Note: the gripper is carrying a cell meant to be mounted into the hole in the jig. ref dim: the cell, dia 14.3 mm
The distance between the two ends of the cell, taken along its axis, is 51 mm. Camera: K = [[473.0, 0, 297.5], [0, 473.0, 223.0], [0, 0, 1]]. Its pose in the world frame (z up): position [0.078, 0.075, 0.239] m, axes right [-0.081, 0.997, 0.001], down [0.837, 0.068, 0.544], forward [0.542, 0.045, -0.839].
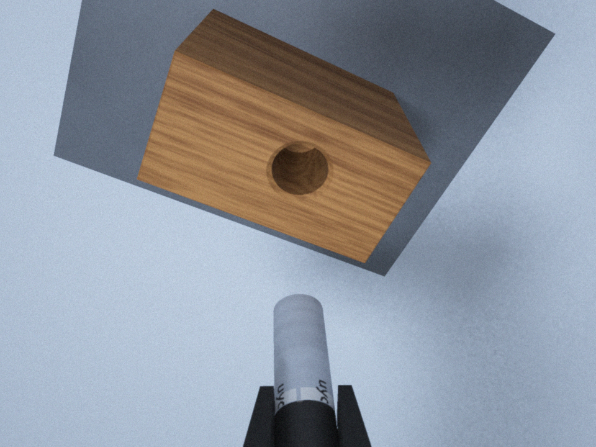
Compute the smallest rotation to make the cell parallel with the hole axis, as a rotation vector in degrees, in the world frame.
[3, -4, 0]
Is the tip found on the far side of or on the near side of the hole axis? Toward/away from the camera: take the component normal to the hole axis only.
Far side
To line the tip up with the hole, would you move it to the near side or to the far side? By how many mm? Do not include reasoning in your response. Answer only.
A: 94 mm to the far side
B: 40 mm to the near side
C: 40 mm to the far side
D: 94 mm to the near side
B
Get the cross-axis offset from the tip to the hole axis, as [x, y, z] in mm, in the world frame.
[-39.6, -2.7, 0.0]
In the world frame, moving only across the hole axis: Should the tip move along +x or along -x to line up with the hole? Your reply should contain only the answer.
-x
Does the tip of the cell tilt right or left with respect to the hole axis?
Left
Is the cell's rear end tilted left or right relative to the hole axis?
Right
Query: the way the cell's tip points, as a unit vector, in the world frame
[-0.07, -0.05, -1.00]
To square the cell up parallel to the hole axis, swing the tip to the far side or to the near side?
Far side
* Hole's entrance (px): (299, 172)
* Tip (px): (298, 310)
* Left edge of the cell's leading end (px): (273, 311)
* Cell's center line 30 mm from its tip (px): (304, 404)
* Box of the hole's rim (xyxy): [271, 145, 328, 197]
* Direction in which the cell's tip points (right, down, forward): [-0.05, -0.61, 0.79]
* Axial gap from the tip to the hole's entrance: 9 mm
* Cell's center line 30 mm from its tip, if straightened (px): (298, 399)
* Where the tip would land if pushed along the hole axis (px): (298, 289)
